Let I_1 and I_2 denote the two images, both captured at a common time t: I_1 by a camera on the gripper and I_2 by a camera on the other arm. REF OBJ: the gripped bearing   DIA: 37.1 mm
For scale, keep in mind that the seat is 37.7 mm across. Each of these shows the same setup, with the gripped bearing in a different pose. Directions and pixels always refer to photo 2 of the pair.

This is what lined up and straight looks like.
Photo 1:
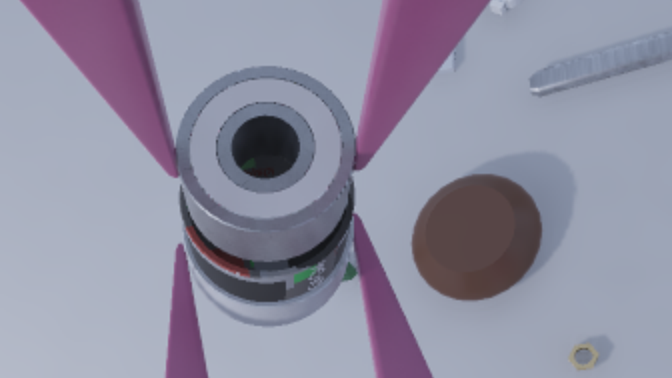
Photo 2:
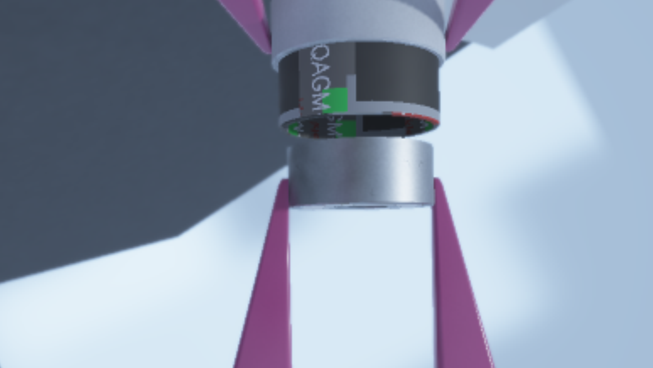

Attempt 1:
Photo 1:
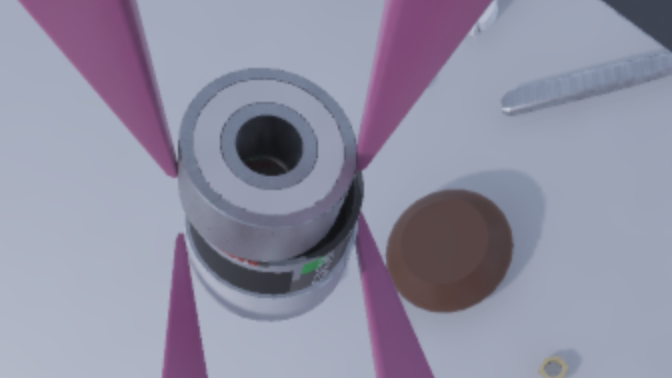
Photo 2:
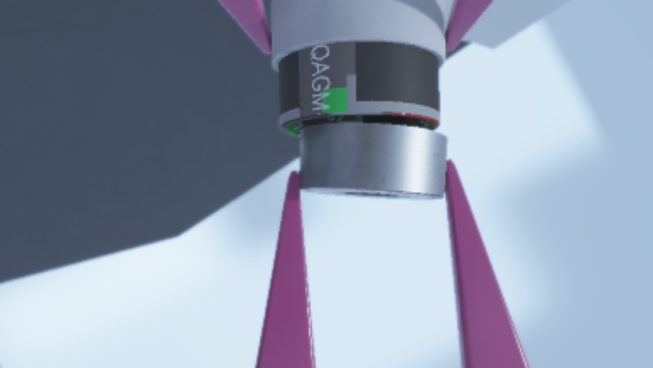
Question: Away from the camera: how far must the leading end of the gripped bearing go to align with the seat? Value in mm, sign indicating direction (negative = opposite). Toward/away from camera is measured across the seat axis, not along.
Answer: 1.0
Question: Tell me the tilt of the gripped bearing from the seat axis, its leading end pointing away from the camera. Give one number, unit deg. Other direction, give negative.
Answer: -1
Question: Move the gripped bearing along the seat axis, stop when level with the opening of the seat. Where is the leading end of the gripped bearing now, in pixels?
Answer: (374, 128)
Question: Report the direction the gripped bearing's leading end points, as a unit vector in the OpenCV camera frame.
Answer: [0.06, -1.00, -0.02]

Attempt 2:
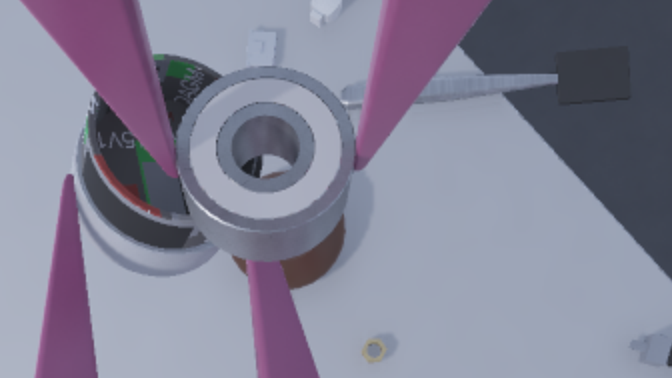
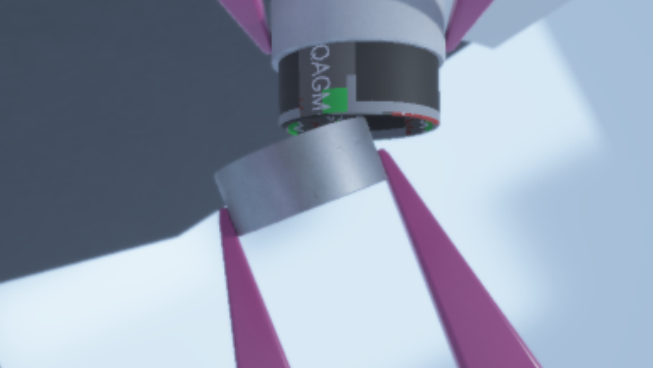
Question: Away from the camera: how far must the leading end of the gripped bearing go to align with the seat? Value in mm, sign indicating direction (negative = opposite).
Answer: 14.0
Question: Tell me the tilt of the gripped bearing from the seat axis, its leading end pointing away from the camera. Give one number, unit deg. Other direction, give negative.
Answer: -3
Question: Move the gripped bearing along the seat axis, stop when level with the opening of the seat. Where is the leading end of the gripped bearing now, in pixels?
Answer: (289, 119)
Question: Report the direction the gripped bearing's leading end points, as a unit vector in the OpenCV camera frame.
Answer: [-0.36, -0.93, -0.07]

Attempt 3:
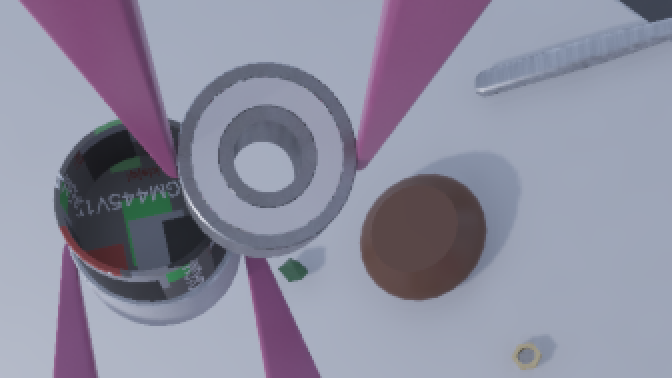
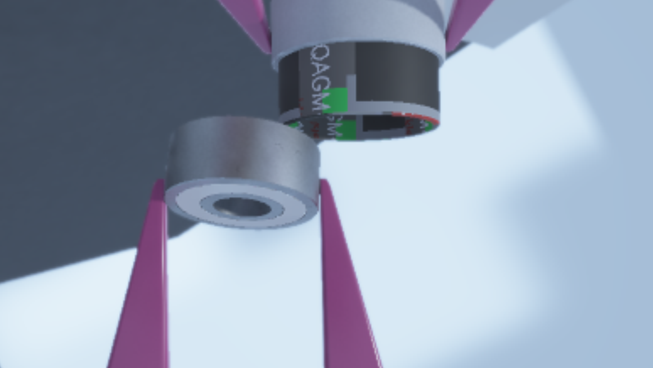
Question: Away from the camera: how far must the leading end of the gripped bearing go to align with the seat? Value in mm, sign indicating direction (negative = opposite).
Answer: 0.8
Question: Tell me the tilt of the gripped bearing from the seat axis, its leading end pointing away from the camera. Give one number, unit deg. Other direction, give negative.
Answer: 17
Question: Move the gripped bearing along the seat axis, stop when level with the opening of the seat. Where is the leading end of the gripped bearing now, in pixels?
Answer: (246, 129)
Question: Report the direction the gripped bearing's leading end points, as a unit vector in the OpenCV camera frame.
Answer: [0.02, -0.96, 0.29]

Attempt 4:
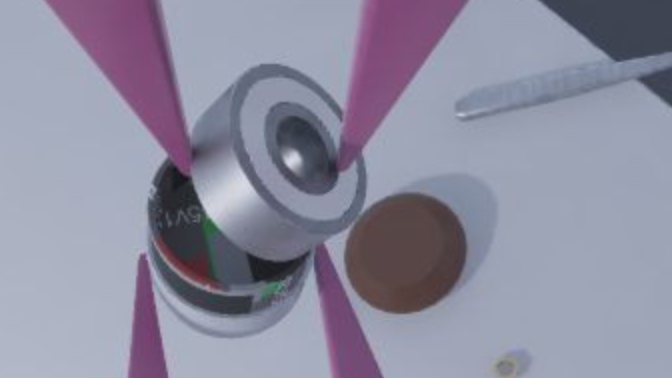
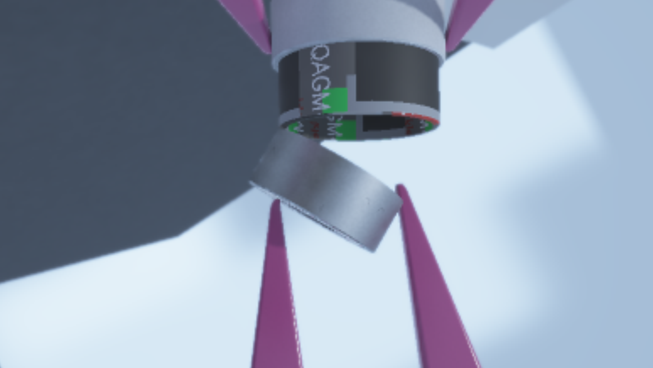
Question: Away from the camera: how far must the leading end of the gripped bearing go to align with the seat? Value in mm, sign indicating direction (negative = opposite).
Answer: -0.9
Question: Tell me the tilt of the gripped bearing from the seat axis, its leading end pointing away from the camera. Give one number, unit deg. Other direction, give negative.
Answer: 3
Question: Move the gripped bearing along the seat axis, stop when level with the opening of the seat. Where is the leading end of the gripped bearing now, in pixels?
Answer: (339, 130)
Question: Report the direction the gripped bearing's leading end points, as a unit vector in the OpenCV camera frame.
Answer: [0.49, -0.87, 0.05]
